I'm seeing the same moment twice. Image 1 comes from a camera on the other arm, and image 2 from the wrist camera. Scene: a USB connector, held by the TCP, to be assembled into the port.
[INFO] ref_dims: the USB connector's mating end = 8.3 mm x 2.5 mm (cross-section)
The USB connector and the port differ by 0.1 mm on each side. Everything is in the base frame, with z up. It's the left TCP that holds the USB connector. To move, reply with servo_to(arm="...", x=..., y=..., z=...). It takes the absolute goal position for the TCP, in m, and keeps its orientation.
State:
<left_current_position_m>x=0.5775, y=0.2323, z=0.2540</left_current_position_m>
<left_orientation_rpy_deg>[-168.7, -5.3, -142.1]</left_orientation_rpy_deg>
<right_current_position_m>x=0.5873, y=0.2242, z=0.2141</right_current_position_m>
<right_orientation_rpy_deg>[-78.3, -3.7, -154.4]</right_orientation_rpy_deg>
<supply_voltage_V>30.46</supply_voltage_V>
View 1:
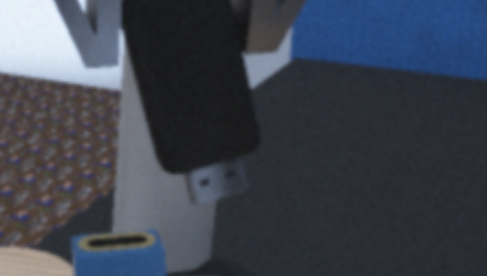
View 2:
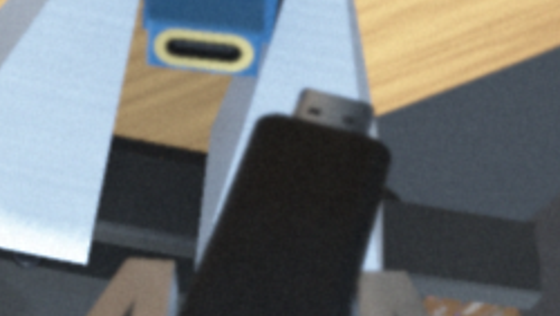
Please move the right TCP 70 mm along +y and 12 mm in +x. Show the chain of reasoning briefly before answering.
Now at x=0.5873, y=0.2242, z=0.2141
Move by x=0.0120, y=0.0700, z=0.0000
x: 0.5873 + 0.0120 = 0.5993
y: 0.2242 + 0.0700 = 0.2942
z: 0.2141 + 0.0000 = 0.2141
Answer: servo_to(arm="right", x=0.5993, y=0.2942, z=0.2141)
